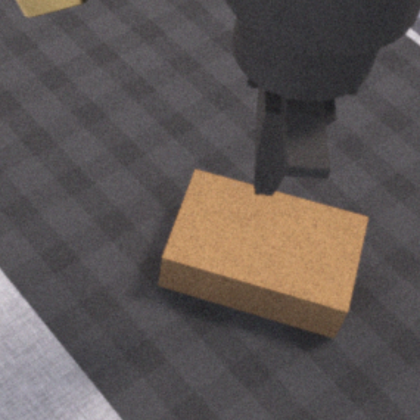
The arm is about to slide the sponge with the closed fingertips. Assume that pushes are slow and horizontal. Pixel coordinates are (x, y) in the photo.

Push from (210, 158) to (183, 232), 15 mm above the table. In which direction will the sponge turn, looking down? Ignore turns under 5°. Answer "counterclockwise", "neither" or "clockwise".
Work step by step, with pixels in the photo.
In the photo, it goes mostly down.
The center of mass is at (263, 251).
The push's line passes left of the center of mass.
Pushing down, left of the center of mass, turns it counterclockwise.
Answer: counterclockwise
